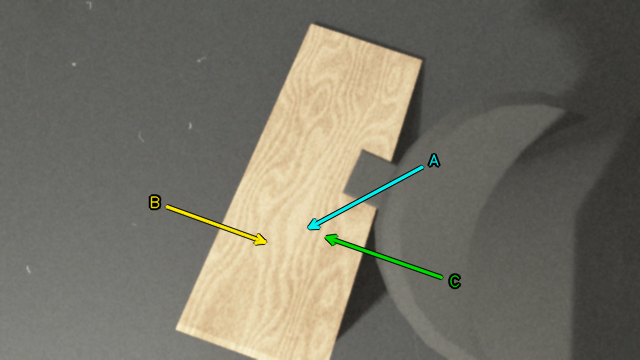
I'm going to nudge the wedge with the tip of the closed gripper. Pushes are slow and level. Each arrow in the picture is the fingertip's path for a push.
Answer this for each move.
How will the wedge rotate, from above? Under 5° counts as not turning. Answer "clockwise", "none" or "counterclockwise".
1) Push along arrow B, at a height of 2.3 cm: counterclockwise
